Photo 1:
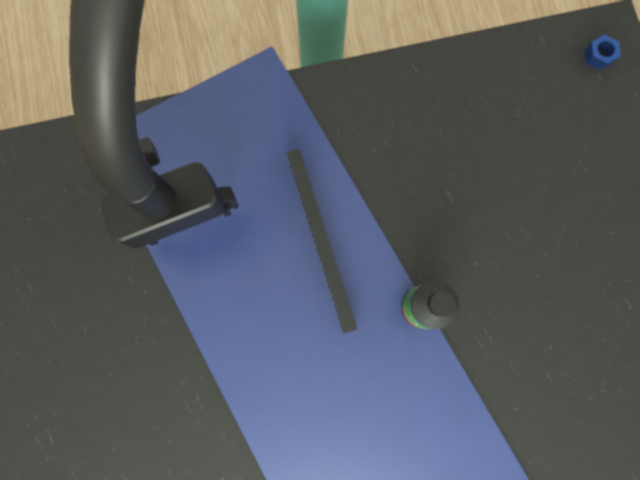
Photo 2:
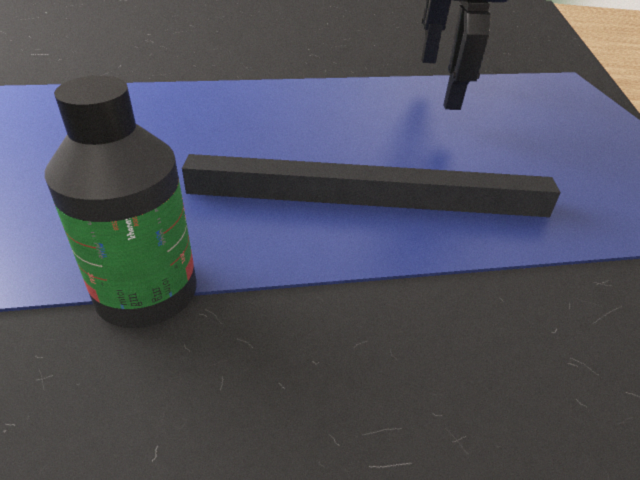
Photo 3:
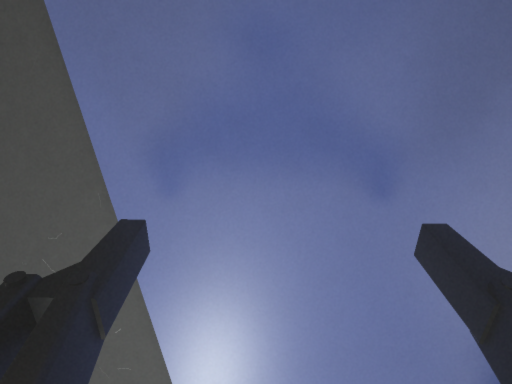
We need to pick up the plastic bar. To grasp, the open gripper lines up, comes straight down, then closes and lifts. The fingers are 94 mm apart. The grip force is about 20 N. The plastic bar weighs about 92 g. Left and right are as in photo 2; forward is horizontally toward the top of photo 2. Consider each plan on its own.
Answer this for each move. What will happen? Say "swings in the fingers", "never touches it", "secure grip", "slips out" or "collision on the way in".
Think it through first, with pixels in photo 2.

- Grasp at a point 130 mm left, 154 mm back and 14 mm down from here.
Open fingertips: (292, 149) and (290, 226)
Their height above the table: 8 mm
Way in: clear.
The fingers overlap it by 13 mm from their tips.
Width at the pads: 19 mm
Once gripped, the pads press on it head-on.
Weight: about 92 g
Center of mass: (368, 185), 54 mm horizontally from the middle of where it's gripped
The pads can hold that.
Answer: secure grip

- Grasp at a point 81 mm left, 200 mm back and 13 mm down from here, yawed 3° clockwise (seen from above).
Open fingertips: (369, 278) and (363, 184)
Their height above the table: 9 mm
Way in: a finger hits the plastic bar at (374, 165).
Answer: collision on the way in

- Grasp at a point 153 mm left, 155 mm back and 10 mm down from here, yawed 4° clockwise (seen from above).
Open fingertips: (249, 219) and (266, 144)
Their height above the table: 12 mm
Way in: clear.
The fingers overlap it by 9 mm from their tips.
Width at the pads: 18 mm
Once gripped, the pads press on it head-on.
Weight: about 92 g
Center of mass: (368, 185), 77 mm horizontally from the middle of where it's gripped
The pads can hold that.
Answer: secure grip

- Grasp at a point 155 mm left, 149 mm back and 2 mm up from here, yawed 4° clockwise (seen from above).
Open fingertips: (247, 200) and (265, 127)
Their height above the table: 23 mm
Way in: clear.
Between the pads: nothing. They close 2 mm short of it.
Answer: never touches it

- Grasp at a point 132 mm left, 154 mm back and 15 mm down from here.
Open fingertips: (290, 150) and (288, 227)
Their height above the table: 7 mm
Way in: clear.
The fingers overlap it by 14 mm from their tips.
Width at the pads: 19 mm
Once gripped, the pads press on it head-on.
Weight: about 92 g
Center of mass: (368, 185), 55 mm horizontally from the middle of where it's gripped
The pads can hold that.
Answer: secure grip
